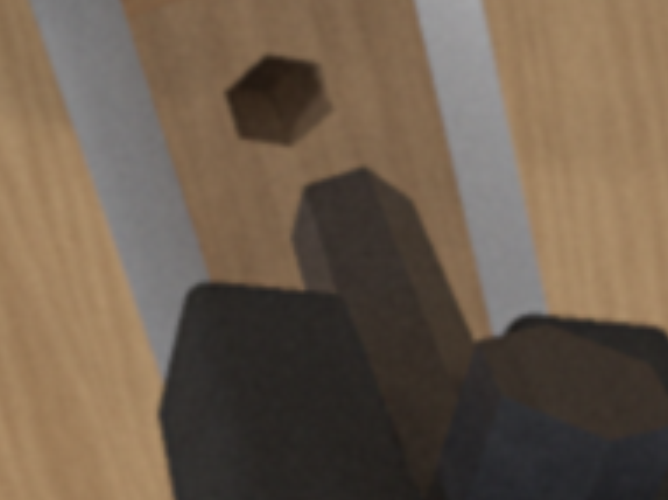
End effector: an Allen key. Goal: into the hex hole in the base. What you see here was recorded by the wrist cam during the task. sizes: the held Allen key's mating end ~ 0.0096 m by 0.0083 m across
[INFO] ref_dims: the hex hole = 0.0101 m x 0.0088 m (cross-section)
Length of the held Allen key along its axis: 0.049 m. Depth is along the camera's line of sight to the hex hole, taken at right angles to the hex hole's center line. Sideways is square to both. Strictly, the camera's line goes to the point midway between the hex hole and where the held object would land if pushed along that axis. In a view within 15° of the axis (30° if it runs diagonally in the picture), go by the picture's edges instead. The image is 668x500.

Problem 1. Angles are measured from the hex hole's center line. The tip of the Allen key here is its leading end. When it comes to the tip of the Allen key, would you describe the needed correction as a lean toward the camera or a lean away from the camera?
Toward
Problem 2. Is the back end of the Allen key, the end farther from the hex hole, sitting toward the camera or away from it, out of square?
Toward the camera
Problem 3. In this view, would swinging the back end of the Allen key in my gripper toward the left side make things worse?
Yes
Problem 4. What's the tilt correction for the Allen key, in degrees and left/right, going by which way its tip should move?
3° left
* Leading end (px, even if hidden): (349, 215)
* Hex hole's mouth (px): (278, 101)
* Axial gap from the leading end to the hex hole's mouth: 20.4 mm
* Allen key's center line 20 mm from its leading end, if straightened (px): (423, 368)
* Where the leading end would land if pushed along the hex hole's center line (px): (293, 101)
